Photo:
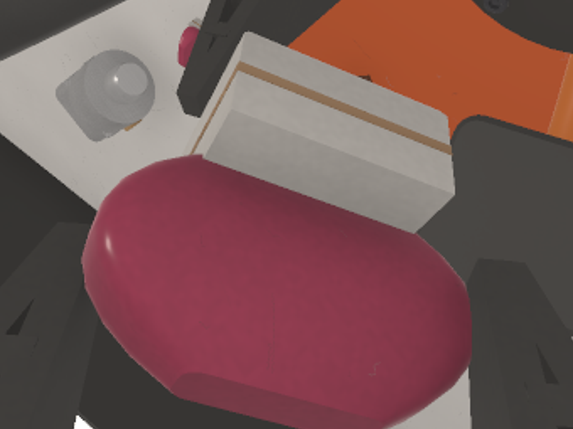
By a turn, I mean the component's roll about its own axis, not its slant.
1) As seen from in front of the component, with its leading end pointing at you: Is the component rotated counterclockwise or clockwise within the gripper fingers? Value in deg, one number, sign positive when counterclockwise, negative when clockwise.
22
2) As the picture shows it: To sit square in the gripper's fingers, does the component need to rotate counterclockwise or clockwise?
Counterclockwise
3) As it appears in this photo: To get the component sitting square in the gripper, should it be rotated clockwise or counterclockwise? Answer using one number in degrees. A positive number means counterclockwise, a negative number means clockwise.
22
